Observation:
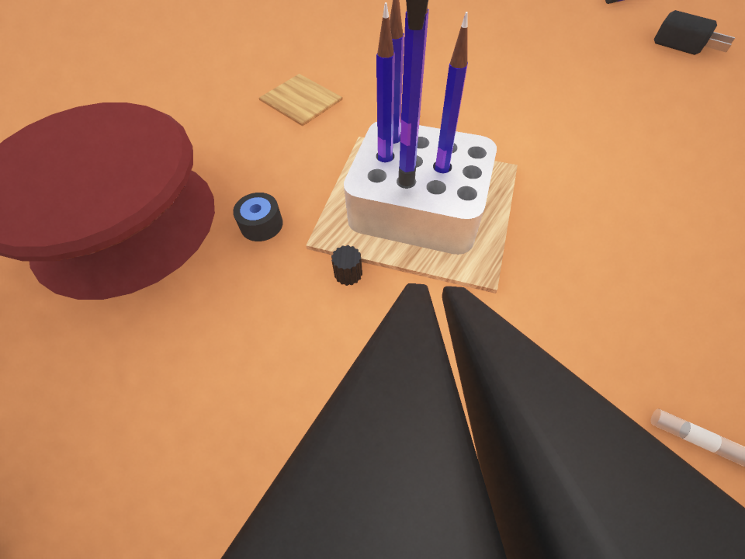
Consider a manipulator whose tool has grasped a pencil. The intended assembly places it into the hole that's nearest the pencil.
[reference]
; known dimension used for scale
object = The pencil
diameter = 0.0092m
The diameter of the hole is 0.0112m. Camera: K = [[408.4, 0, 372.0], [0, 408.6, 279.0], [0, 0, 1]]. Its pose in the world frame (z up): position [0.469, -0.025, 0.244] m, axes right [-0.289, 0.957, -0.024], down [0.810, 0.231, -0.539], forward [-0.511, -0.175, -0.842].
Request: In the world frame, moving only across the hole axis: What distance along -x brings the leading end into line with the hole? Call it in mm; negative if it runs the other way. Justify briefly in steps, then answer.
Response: Move right ≈ -0.1 mm, along [-0.20, 0.98, 0.00]
Move farther from the camera ≈ 4.7 mm, along [-0.98, -0.20, 0.00]
x: -0.1 × -0.2 + 4.7 × -0.98 = -4.6 mm
So: 4.6

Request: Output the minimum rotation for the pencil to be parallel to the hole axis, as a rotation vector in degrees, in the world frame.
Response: [0, 0, 0]

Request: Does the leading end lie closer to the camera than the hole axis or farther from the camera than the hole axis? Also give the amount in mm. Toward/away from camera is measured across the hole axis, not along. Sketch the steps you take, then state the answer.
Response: Leading end at (406, 181), hole at (406, 181)
Gap along the axis ≈ 4.4 mm
Pushed straight in, it lands at (406, 187)
Its miss has a component of 6.0 px closer to the camera
Scale that way ≈ 1.27 px/mm
Offset = 6.0 / 1.27 = 4.7 mm
So: 4.7 mm closer

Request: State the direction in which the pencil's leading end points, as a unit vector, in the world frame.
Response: [0.00, 0.00, -1.00]

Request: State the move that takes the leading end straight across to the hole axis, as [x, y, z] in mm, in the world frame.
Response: [-4.6, -1.1, 0.0]
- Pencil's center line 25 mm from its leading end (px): (408, 144)
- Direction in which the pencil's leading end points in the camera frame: [0.02, 0.54, 0.84]
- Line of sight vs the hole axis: 46°
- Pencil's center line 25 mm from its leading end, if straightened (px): (408, 144)
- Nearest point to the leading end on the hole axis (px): (406, 175)
